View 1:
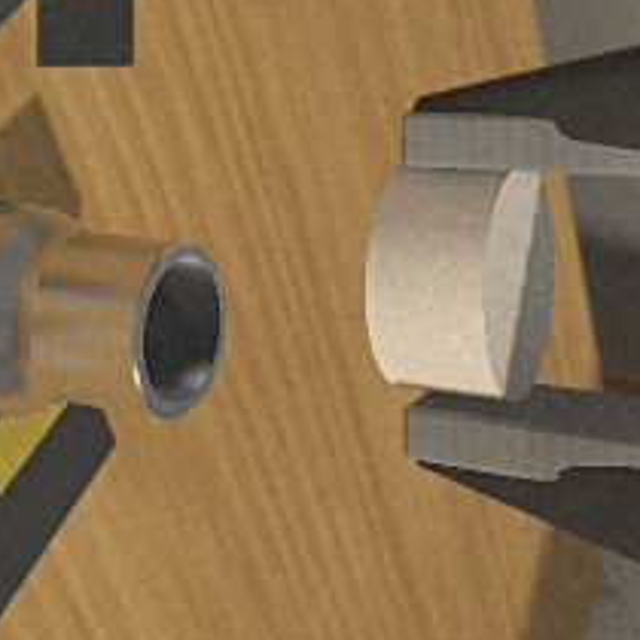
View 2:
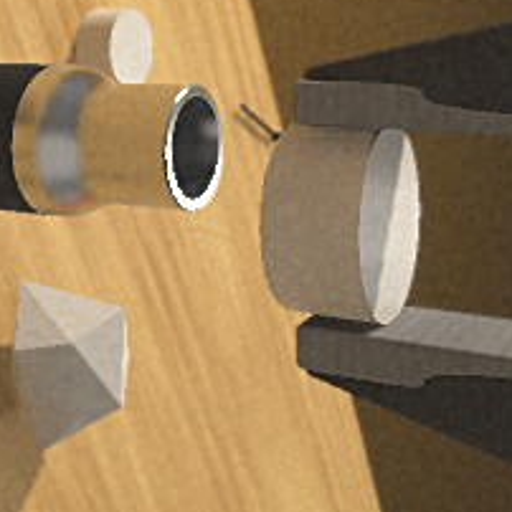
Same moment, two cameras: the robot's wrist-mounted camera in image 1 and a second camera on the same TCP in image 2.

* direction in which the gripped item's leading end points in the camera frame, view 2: [-0.86, 0.01, 0.52]
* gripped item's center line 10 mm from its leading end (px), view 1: (503, 279)
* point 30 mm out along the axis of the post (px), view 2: (403, 159)
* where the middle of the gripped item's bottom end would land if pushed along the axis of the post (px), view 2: (155, 201)
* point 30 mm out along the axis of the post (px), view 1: (462, 365)

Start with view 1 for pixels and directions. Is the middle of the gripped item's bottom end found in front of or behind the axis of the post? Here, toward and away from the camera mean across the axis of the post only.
behind

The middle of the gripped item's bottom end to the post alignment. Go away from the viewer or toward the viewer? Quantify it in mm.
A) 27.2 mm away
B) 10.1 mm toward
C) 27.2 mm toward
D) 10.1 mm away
B
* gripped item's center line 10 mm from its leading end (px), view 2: (375, 221)
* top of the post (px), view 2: (196, 147)
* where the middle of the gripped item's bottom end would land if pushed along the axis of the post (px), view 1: (239, 255)
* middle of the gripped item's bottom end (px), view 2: (296, 213)
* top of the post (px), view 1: (183, 329)
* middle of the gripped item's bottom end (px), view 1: (408, 271)
